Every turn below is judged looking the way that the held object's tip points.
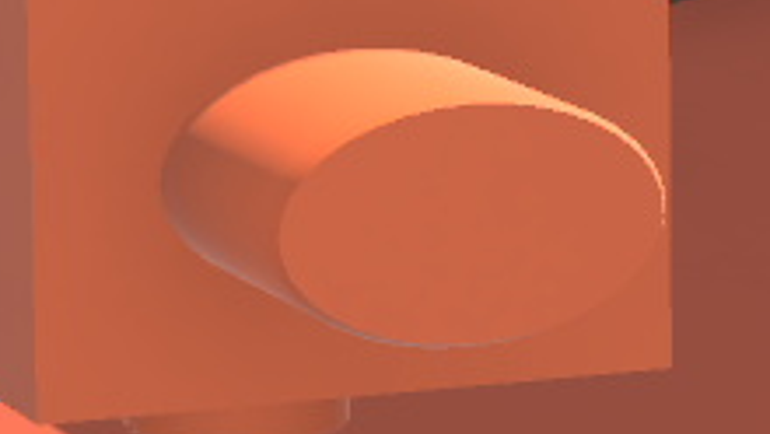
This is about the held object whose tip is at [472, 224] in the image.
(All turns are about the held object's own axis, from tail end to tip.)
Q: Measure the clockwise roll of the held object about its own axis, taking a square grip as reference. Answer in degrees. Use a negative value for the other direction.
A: -4

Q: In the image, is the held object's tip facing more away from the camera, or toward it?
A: toward
